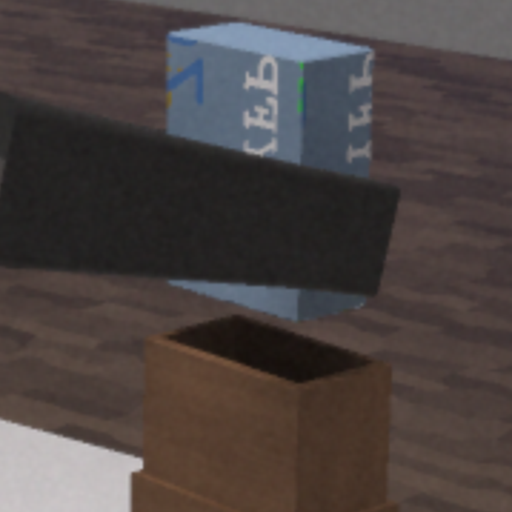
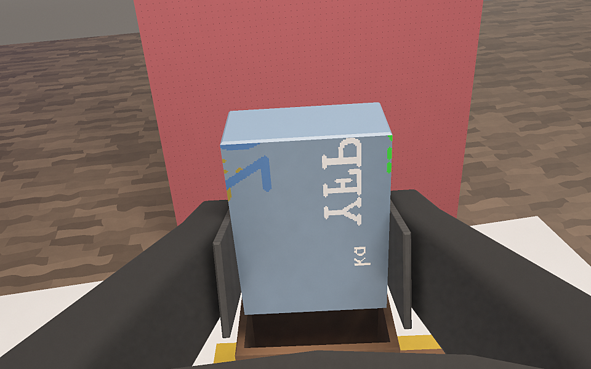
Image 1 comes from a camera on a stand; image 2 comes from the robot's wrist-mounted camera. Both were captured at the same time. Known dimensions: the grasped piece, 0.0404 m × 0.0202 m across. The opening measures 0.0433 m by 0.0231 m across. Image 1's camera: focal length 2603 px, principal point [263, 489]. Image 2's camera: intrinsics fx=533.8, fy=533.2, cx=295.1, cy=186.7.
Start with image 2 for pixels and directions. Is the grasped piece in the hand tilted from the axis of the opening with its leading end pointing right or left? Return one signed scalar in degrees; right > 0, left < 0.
+1

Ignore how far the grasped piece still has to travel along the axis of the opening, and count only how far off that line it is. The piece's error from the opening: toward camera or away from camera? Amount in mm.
Toward camera, 0.8 mm.

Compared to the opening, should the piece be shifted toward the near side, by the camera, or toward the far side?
Toward the far side, 0.8 mm.

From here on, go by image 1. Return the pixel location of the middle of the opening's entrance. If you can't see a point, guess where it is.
[266, 349]

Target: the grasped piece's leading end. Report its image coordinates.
[265, 295]

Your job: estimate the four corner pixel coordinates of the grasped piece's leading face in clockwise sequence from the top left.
[170, 284], [234, 269], [361, 306], [297, 322]

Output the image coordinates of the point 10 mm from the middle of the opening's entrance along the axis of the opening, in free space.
[267, 305]

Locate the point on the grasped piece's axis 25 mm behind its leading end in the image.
[266, 181]

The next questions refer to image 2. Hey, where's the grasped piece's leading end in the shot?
[314, 289]

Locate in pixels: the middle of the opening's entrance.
[315, 317]

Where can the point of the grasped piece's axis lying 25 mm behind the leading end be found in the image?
[310, 220]

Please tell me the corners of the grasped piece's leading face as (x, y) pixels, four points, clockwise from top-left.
[251, 272], [375, 265], [384, 307], [246, 314]

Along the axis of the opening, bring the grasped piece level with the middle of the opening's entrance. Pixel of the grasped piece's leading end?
[315, 319]

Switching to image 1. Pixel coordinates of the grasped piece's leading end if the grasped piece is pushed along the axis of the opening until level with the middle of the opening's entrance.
[263, 350]
